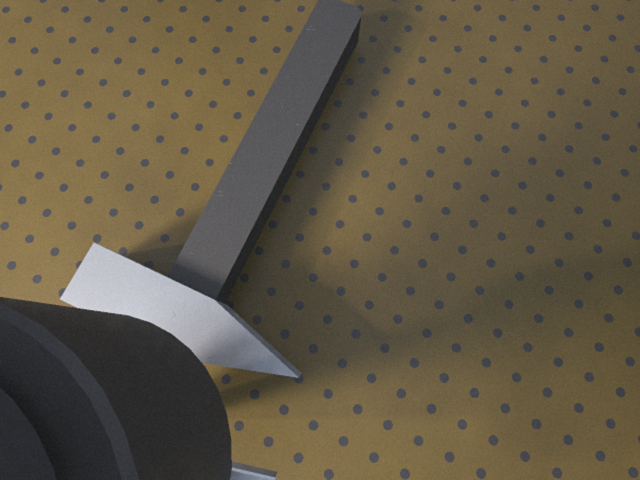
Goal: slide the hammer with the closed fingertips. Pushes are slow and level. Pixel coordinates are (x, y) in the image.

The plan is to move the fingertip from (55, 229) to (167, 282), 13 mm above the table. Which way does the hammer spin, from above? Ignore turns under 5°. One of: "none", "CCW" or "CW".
none
